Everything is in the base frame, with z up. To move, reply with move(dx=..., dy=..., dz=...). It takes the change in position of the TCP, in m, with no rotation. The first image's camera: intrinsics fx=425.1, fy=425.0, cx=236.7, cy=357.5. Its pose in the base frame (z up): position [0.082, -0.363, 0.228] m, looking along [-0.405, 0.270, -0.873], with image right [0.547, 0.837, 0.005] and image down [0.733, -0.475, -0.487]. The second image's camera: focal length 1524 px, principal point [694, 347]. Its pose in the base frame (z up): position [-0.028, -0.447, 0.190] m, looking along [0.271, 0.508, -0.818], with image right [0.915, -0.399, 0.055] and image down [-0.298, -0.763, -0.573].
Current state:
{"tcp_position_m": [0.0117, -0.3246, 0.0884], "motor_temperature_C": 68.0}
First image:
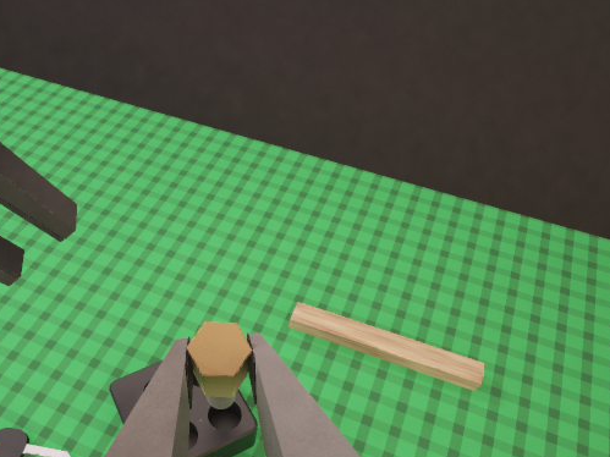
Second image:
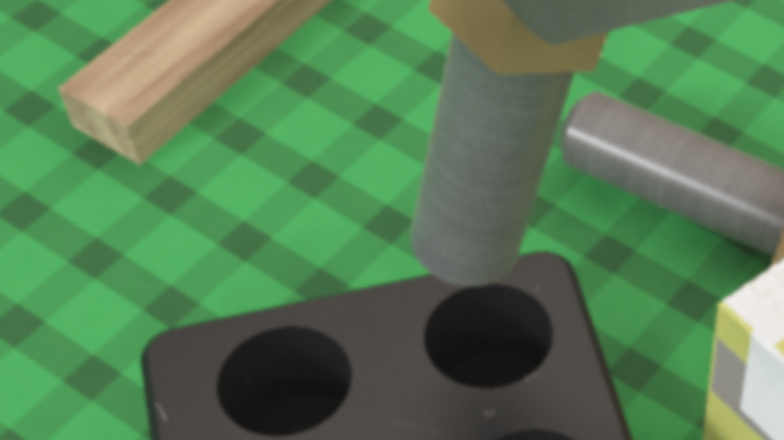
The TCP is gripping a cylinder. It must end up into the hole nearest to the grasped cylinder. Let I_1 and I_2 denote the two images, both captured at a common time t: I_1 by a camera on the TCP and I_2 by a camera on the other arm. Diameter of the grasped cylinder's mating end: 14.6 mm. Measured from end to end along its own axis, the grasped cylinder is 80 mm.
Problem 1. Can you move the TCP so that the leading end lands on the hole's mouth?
move(dx=0.0025, dy=0.0002, dz=-0.0210)
